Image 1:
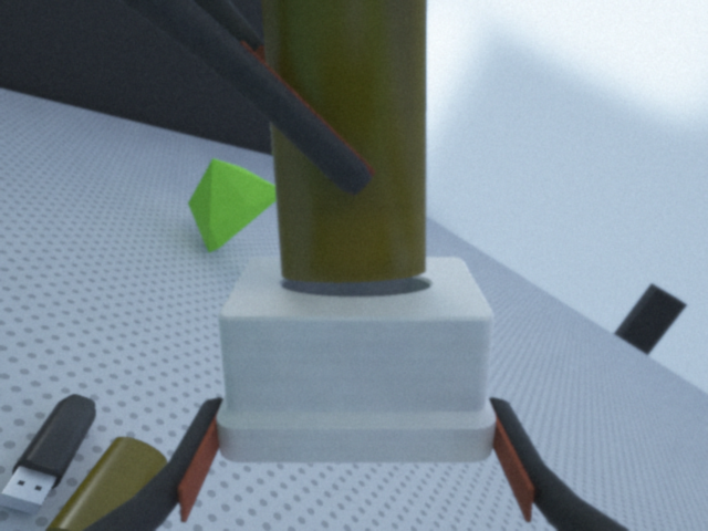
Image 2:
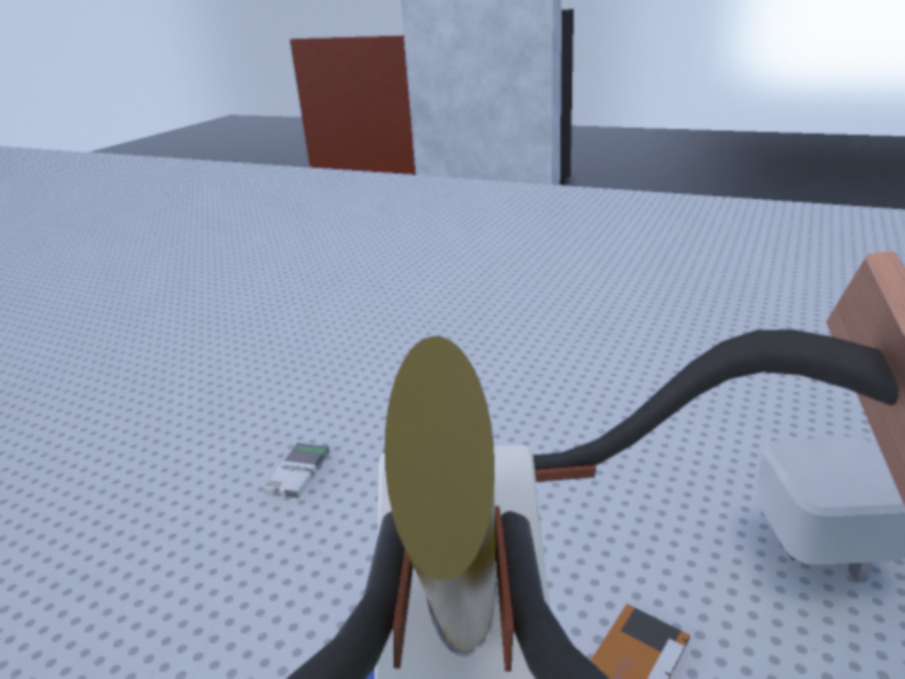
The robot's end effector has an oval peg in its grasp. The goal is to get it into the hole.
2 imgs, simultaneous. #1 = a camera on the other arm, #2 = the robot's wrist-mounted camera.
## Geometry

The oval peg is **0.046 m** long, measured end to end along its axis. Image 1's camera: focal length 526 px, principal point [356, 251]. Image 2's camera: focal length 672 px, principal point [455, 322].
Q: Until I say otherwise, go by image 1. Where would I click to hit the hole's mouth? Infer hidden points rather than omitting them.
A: [356, 282]

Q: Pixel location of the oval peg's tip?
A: [353, 272]

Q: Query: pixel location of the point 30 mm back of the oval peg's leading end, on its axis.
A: [346, 66]

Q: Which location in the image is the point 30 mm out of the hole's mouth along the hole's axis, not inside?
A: [356, 79]

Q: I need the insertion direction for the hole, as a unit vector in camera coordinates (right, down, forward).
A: [0.00, 0.95, 0.32]

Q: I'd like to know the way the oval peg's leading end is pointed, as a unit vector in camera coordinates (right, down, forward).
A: [0.03, 0.96, 0.27]

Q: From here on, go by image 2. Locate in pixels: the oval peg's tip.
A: [461, 565]

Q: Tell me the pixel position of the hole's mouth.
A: [461, 566]

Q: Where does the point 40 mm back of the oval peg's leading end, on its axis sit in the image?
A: [443, 468]

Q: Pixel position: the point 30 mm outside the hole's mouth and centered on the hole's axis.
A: [465, 494]

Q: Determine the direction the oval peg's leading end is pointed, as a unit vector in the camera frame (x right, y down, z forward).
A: [0.05, 0.53, 0.84]

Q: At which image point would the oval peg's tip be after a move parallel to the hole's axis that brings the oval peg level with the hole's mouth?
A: [461, 568]

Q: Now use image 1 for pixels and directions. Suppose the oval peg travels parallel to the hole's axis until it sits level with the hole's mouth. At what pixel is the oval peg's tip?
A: [353, 282]

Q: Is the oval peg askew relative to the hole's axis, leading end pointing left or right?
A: right

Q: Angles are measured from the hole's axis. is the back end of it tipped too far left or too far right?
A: left

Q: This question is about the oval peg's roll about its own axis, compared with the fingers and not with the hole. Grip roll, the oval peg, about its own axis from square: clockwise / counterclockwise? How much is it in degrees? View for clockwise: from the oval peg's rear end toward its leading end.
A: counterclockwise, 5°

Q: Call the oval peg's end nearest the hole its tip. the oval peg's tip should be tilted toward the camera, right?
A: no

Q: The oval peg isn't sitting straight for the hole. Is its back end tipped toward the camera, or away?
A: Away

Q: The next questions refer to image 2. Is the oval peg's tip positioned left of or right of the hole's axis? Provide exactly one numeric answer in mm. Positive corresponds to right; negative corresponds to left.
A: 0.0
